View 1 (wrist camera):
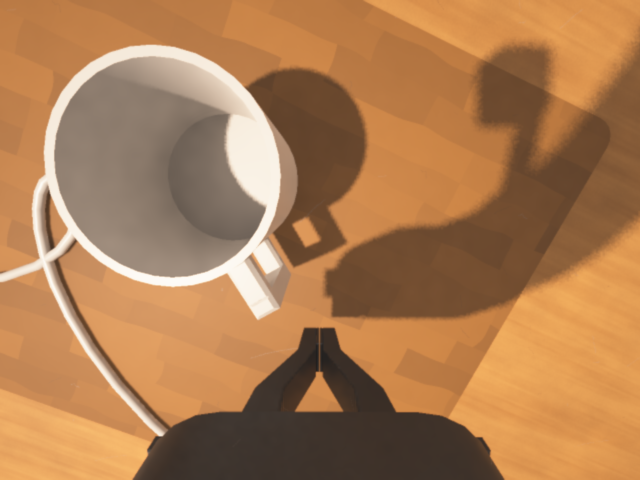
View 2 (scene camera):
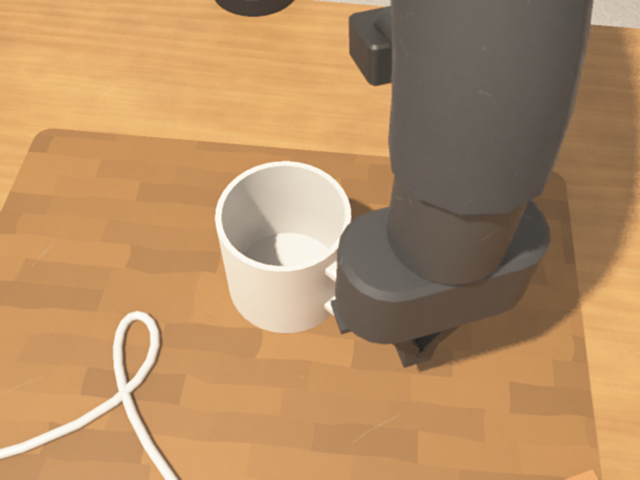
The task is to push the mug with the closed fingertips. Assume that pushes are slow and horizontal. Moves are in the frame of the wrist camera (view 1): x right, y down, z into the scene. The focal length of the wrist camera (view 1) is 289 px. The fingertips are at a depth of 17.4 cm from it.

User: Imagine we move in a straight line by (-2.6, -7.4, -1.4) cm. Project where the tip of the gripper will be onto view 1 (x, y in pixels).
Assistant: (273, 216)

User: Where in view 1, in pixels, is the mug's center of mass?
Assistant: (218, 187)

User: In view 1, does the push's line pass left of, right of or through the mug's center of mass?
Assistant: Right of it

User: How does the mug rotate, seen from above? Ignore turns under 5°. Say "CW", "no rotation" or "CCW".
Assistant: CCW

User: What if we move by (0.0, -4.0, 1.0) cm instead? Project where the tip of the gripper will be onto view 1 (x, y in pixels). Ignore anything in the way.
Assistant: (319, 273)

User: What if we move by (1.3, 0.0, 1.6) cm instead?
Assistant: (339, 332)

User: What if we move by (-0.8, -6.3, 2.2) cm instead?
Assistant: (308, 237)
